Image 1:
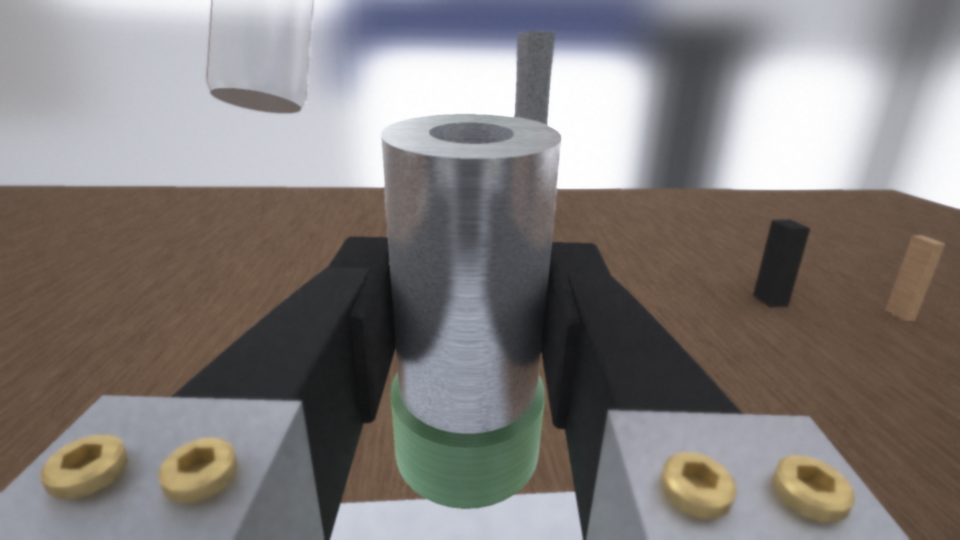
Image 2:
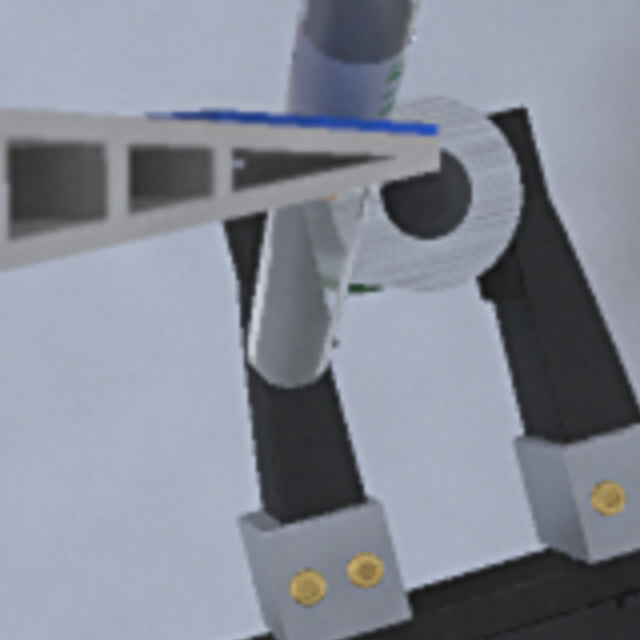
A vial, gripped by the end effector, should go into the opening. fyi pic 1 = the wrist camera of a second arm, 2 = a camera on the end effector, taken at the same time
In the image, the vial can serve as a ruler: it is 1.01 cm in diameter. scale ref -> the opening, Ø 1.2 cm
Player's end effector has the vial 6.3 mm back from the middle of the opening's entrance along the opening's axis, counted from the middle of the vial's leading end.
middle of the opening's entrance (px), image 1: [471, 132]
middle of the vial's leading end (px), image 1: [257, 101]
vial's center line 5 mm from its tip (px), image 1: [260, 55]
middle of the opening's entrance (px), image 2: [426, 192]
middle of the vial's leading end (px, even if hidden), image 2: [288, 352]
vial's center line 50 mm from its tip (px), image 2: [330, 148]
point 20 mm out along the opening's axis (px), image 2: [465, 188]
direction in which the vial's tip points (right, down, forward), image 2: [-0.15, 0.44, 0.88]
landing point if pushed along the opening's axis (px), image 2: [280, 349]
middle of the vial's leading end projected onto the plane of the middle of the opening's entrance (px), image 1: [267, 158]
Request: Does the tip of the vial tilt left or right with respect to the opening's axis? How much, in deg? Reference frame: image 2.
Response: right, 3.1°
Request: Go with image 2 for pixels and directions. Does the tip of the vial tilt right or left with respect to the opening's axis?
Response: right
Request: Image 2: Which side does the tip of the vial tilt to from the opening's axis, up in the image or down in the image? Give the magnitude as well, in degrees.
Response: down, 26.9°
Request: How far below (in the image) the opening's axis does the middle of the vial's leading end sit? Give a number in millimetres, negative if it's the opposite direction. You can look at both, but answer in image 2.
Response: 19.7
